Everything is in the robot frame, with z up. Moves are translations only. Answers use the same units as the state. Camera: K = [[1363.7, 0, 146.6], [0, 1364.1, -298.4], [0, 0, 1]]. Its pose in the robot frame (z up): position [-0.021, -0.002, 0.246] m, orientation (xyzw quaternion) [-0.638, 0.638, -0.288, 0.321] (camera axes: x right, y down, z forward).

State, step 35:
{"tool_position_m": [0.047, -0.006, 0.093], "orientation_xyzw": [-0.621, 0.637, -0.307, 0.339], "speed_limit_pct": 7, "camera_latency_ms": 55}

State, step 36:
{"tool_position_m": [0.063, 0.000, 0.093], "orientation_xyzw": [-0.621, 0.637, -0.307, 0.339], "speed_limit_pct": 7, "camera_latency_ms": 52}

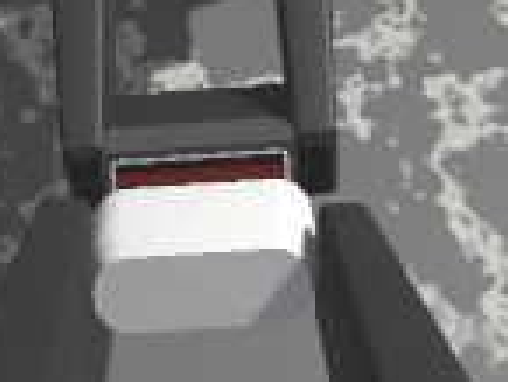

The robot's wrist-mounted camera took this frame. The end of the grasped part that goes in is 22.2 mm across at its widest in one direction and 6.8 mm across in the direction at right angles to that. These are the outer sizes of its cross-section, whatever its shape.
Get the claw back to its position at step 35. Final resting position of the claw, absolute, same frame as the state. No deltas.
[0.047, -0.006, 0.093]

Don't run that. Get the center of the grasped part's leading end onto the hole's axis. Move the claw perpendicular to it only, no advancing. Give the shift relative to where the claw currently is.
[0.000, 0.000, 0.000]

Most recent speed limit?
7%
